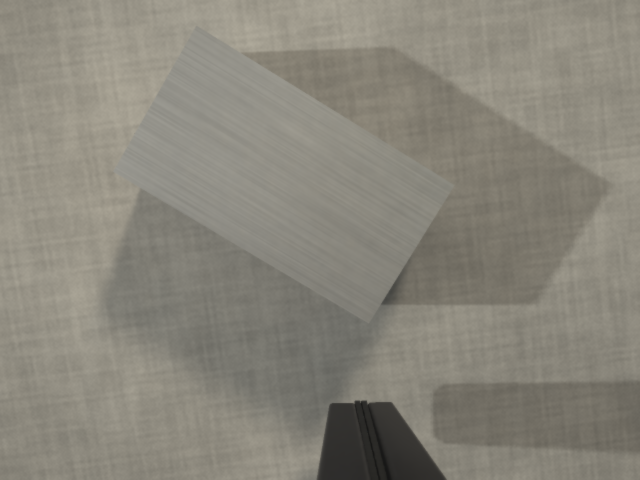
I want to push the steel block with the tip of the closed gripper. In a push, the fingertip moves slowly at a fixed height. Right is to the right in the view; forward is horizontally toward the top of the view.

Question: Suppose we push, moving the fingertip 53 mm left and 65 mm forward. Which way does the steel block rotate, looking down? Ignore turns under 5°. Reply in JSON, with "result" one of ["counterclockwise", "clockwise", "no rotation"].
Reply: {"result": "clockwise"}

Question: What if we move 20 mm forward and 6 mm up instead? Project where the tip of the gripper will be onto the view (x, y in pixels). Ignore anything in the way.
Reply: [364, 354]
